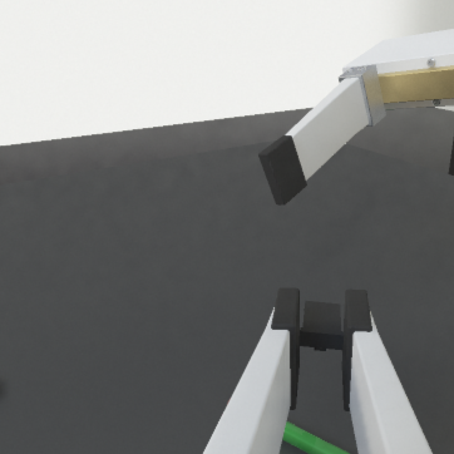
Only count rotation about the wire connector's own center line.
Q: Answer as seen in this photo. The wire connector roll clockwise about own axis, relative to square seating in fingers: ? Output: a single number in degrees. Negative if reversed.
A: 5.0

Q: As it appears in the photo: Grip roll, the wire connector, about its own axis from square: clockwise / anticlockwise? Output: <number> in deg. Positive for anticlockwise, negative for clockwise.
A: -5.0

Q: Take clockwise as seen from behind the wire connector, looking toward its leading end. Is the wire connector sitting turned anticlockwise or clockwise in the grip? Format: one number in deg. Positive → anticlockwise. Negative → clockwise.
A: -5.0

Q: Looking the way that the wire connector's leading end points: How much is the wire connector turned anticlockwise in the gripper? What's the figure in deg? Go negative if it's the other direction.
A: -5.0
